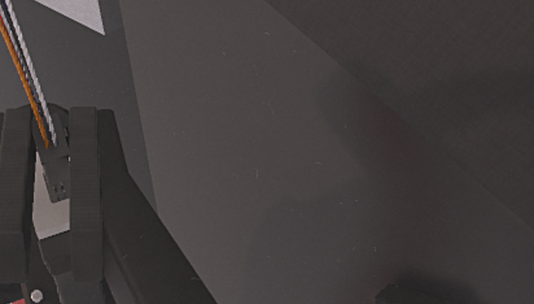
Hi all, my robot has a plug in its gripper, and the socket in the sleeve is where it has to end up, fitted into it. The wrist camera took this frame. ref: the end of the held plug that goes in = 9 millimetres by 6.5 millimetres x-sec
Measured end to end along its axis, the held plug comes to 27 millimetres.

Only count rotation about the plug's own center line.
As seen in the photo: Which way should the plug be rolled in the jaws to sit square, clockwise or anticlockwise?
clockwise
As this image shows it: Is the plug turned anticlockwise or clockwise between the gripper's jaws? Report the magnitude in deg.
anticlockwise, 16.3 degrees
